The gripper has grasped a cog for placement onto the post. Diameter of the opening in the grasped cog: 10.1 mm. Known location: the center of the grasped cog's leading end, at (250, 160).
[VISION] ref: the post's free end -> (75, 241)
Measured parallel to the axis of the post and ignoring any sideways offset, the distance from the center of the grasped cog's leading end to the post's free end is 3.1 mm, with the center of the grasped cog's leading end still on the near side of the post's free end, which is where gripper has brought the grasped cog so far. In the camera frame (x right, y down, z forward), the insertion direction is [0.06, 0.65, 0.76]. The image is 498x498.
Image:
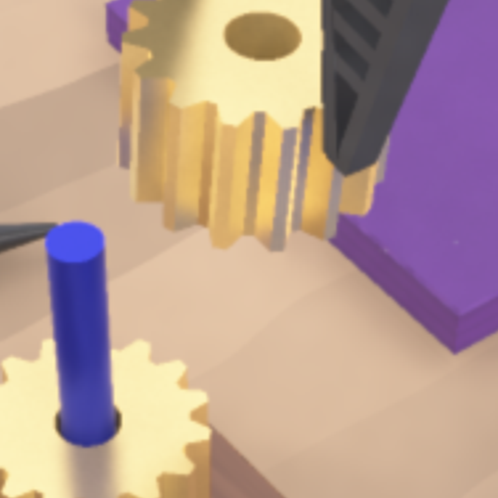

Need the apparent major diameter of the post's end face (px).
60 px
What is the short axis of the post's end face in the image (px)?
41 px
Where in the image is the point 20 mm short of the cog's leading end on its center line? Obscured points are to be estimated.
(261, 41)
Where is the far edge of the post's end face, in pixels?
(75, 221)
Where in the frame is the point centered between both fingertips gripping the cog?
(266, 67)
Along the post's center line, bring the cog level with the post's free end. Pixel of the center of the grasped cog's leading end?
(250, 177)
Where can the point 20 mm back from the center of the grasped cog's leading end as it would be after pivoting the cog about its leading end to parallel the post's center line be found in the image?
(252, 41)
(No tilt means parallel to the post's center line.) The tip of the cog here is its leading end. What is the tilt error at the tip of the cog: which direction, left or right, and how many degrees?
Left, 3.5°
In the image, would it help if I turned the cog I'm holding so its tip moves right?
Yes
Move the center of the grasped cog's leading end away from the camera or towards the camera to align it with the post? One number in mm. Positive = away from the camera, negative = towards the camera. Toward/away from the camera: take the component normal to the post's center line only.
-12
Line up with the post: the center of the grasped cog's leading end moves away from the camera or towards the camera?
Towards
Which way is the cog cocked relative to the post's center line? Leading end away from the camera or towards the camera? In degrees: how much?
Away, 0.3°
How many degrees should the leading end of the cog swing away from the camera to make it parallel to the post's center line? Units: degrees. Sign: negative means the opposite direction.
-0.3
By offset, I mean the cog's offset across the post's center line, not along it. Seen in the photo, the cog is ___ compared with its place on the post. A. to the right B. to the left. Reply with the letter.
A
